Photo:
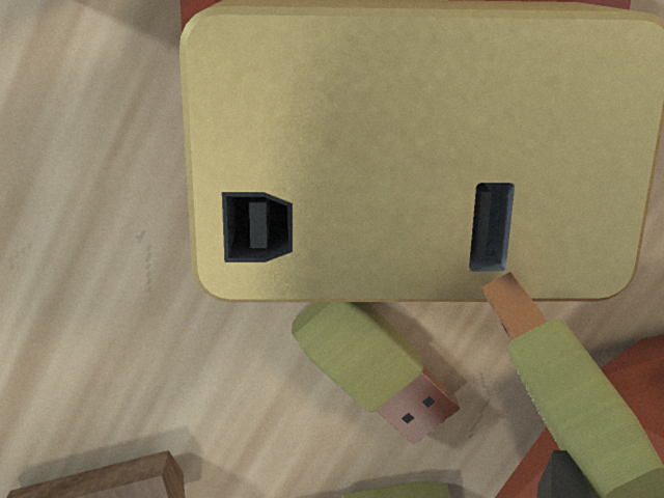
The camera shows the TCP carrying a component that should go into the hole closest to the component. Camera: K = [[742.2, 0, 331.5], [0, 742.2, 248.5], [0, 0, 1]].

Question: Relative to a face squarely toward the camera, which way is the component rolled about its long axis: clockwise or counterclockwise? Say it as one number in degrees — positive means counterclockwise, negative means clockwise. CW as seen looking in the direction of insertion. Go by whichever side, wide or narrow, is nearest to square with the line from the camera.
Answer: -6
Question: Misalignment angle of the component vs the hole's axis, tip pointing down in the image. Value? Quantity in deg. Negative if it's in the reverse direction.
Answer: -10
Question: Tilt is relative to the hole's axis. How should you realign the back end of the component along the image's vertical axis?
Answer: Tilt it up
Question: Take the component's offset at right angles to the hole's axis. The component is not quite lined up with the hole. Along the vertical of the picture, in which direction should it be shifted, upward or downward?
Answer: Upward
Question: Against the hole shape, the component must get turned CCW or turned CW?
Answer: CW
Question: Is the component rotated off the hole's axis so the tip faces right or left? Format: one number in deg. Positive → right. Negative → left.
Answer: -8
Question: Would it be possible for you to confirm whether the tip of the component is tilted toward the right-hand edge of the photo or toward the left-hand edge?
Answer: It is tilted toward the left-hand edge.
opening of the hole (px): (491, 228)
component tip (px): (510, 308)
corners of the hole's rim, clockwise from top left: (476, 182), (515, 182), (505, 271), (468, 271)
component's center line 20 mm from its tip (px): (579, 411)
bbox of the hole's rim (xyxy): [468, 182, 515, 271]
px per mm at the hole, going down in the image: 7.0
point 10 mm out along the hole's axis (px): (510, 255)
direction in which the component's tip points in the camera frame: [-0.18, -0.51, 0.84]
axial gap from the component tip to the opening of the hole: 3.5 mm
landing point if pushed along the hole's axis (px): (504, 298)
